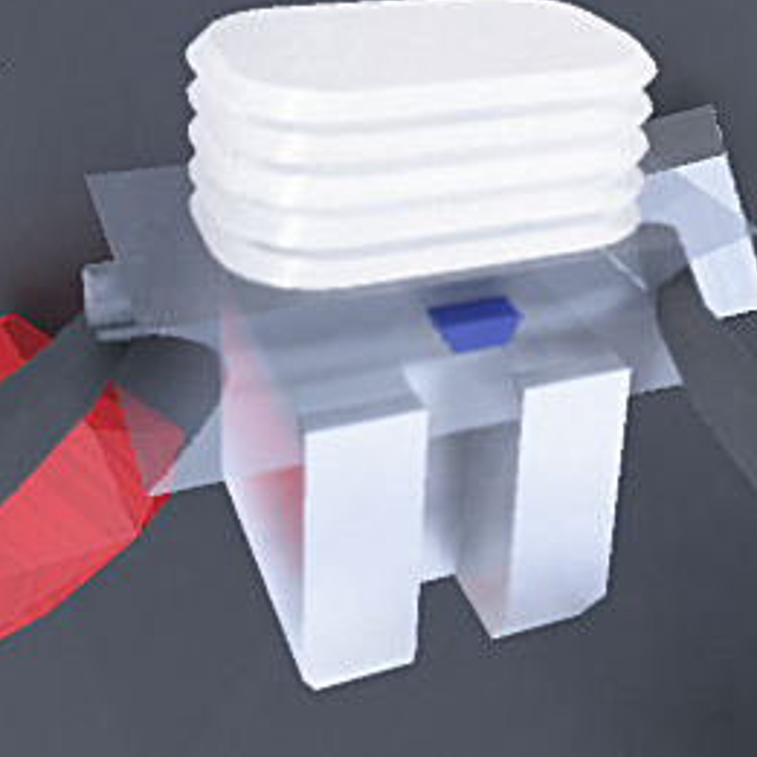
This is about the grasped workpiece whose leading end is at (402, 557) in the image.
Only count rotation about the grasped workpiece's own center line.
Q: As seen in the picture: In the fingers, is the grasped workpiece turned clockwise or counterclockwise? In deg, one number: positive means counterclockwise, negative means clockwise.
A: 23
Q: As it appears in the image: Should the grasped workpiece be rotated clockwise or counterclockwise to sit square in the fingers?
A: clockwise
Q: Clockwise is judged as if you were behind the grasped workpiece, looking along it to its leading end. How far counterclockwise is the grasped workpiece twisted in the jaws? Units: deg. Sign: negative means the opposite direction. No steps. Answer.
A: 23
